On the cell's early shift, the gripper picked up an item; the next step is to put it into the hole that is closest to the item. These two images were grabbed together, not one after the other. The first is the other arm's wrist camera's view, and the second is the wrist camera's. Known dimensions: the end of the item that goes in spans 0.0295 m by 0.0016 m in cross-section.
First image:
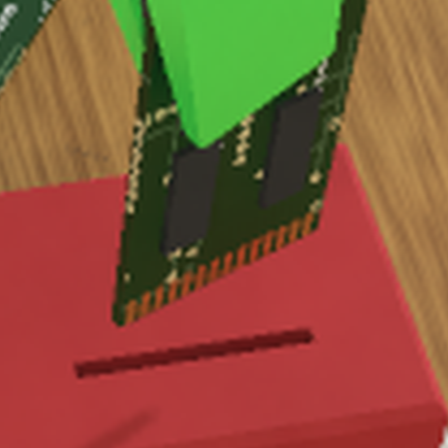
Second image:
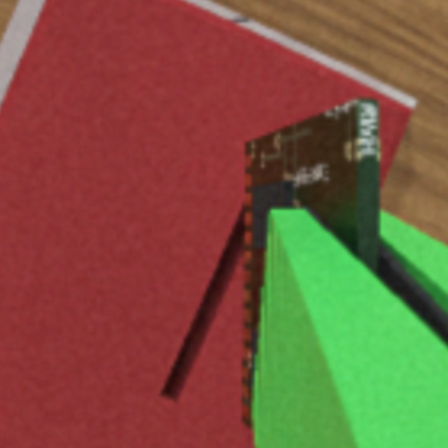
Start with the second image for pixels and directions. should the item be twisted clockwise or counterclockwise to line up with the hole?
clockwise

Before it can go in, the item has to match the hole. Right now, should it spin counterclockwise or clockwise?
clockwise

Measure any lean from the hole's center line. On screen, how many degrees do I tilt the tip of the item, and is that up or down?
3°, up

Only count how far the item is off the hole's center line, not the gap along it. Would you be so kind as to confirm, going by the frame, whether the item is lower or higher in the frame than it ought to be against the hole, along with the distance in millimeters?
Higher, 1.2 mm

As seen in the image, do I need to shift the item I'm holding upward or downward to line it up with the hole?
downward

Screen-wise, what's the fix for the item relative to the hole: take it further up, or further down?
Take it further down on the screen.
